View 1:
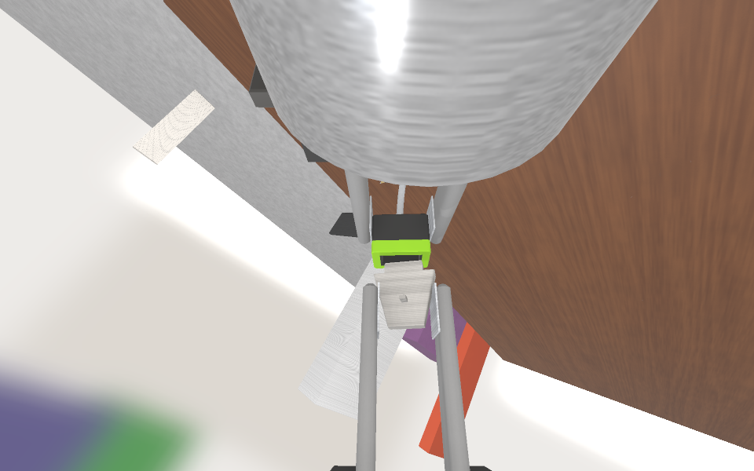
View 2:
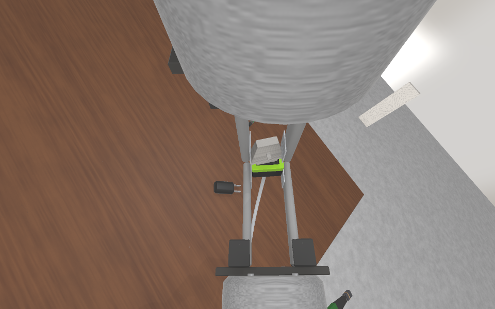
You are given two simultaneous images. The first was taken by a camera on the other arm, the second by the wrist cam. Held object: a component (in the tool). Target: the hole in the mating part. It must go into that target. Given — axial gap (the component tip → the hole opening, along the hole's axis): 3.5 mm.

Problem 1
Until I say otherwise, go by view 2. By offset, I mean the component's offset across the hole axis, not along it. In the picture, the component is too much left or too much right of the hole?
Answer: Too much left

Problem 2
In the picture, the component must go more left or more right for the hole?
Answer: More right

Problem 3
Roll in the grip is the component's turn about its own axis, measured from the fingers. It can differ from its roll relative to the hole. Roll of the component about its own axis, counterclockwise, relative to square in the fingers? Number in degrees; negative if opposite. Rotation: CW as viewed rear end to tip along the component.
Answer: 12.7

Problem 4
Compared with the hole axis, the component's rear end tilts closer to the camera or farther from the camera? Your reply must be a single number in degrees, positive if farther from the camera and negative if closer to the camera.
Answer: 0.0

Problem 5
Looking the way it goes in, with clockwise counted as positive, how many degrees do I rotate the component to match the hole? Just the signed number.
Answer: +9.4

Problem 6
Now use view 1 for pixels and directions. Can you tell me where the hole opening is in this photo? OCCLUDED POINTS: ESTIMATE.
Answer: [400, 260]

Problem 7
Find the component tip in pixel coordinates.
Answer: [404, 265]

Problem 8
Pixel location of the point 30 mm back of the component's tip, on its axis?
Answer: [406, 321]

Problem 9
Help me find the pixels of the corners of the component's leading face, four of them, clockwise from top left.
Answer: [385, 263], [421, 260], [422, 267], [389, 270]

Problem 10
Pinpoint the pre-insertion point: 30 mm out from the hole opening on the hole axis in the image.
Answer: [402, 314]

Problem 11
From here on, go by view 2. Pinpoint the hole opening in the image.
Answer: [267, 158]

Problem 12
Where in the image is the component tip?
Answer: [265, 158]

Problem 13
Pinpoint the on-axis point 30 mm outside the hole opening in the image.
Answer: [269, 144]

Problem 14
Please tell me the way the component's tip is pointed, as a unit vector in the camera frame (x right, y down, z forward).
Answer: [0.02, 0.41, 0.91]

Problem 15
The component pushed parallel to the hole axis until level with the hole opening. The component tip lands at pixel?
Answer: [265, 159]

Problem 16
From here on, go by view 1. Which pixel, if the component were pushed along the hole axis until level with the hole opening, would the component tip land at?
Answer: [404, 259]
